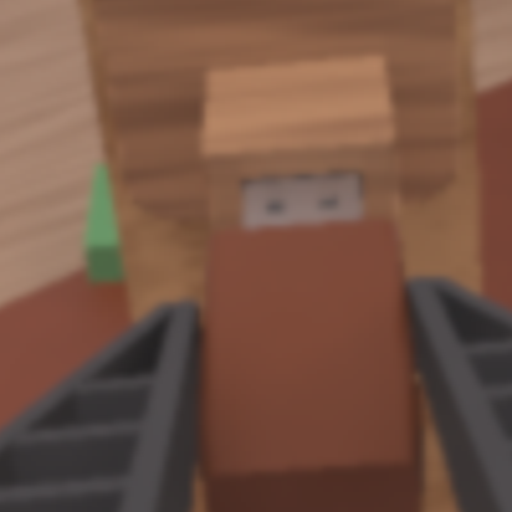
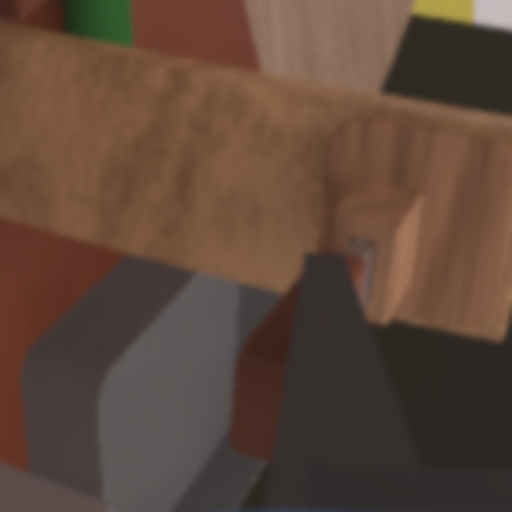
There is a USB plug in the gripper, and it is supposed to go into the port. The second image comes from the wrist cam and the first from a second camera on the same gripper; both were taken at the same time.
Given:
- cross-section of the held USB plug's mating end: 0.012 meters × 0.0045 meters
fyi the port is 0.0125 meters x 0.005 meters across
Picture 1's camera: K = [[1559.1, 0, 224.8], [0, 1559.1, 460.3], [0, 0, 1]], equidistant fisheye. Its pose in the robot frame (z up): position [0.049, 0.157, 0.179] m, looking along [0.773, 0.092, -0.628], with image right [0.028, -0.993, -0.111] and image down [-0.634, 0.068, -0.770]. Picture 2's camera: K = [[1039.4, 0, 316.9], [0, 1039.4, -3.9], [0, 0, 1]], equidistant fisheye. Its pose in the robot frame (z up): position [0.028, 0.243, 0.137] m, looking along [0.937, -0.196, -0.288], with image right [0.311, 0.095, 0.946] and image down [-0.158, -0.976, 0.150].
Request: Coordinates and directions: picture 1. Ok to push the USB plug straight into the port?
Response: Yes. It's lined up and straight, so slide it straight in.
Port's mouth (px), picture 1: (303, 195)
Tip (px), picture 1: (303, 196)
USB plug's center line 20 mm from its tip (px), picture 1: (306, 304)
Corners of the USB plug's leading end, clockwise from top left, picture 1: (242, 182), (359, 173), (362, 210), (247, 219)
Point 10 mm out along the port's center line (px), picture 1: (304, 246)
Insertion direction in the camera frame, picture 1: [0.03, -0.63, 0.77]
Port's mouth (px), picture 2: (359, 271)
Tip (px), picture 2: (358, 271)
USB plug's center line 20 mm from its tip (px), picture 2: (323, 321)
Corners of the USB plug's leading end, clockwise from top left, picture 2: (350, 238), (374, 243), (367, 303), (343, 298)
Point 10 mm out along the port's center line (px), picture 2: (342, 294)
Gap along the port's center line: 0.2 mm
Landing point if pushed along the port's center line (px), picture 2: (359, 271)
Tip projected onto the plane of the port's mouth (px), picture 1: (303, 195)
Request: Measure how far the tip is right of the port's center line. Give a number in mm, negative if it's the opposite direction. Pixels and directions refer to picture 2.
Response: 0.0
